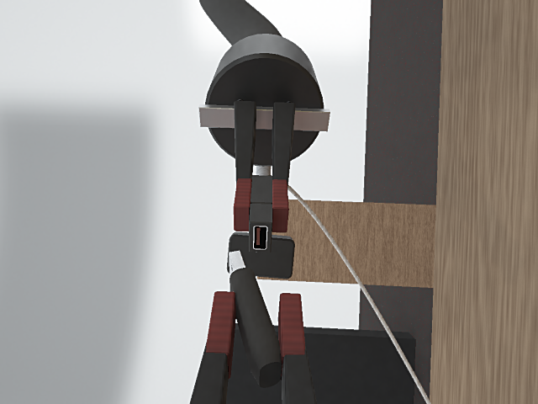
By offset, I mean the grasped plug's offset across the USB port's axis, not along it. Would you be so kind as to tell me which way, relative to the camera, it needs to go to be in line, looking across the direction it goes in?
Toward the camera
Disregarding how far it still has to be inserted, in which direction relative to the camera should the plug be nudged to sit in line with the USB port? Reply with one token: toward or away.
toward
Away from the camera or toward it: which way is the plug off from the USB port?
away
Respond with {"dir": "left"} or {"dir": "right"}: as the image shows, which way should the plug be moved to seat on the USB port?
{"dir": "right"}
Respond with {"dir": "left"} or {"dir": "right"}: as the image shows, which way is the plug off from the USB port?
{"dir": "left"}
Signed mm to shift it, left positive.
-10 mm
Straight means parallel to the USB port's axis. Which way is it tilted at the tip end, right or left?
left
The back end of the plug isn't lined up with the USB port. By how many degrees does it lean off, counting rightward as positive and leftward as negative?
+17°
